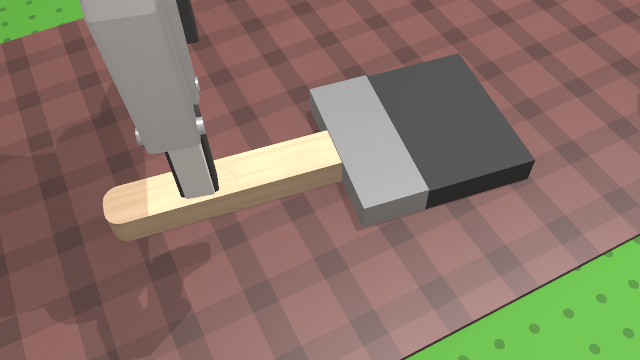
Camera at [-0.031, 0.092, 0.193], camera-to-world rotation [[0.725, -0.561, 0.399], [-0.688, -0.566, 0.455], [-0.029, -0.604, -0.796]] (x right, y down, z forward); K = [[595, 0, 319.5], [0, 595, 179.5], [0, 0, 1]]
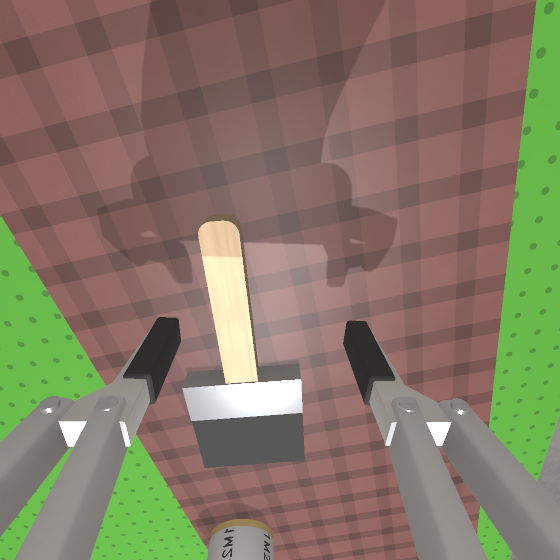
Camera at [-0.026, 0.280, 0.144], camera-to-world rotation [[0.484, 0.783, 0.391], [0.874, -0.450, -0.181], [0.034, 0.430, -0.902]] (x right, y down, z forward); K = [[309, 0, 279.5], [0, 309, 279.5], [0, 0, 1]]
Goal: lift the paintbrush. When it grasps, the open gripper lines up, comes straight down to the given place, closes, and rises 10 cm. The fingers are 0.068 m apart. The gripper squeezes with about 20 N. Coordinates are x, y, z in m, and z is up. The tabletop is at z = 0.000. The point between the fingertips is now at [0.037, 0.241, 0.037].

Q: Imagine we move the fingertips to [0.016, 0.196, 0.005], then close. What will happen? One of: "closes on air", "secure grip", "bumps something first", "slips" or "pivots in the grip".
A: bumps something first

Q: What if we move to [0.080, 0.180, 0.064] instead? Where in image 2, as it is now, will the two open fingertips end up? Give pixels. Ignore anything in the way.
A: [106, 501] and [268, 500]

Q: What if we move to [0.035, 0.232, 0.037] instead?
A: [160, 335] and [324, 337]

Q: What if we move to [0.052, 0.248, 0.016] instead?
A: [222, 320] and [359, 322]
